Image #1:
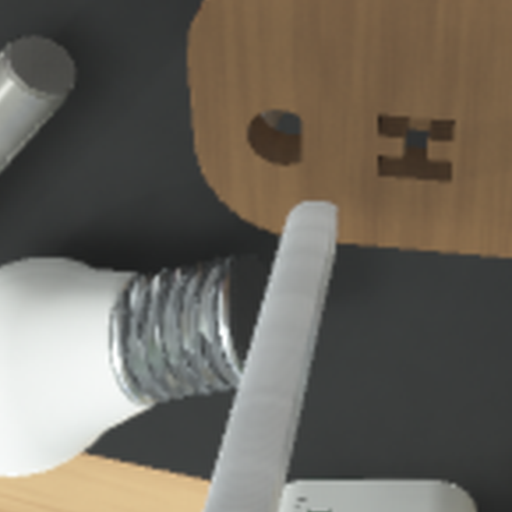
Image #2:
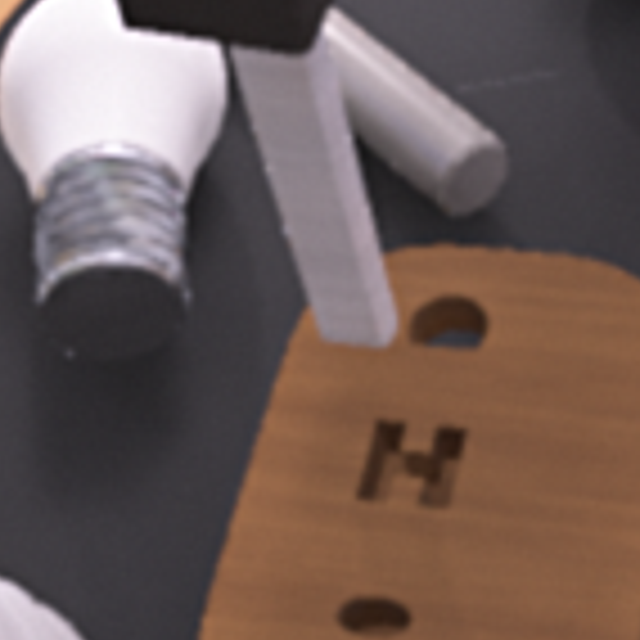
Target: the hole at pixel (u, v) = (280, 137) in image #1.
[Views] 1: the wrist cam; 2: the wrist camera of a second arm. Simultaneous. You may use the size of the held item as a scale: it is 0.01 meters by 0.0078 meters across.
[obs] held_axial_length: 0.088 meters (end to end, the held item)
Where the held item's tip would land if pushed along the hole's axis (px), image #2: (371, 368)
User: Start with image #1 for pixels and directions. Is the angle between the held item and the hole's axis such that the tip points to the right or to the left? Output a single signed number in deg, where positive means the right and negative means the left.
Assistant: -1
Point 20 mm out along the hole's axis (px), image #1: (248, 226)
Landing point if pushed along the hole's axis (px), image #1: (329, 185)
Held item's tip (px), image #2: (359, 327)
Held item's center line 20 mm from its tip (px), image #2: (329, 227)
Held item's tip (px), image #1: (319, 223)
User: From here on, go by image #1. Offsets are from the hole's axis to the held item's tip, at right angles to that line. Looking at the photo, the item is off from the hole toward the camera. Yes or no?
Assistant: No
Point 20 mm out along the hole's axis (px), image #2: (427, 229)
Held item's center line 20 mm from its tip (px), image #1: (293, 327)
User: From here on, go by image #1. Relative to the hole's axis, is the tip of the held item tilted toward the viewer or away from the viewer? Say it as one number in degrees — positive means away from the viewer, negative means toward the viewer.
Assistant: 1
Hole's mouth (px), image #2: (448, 327)
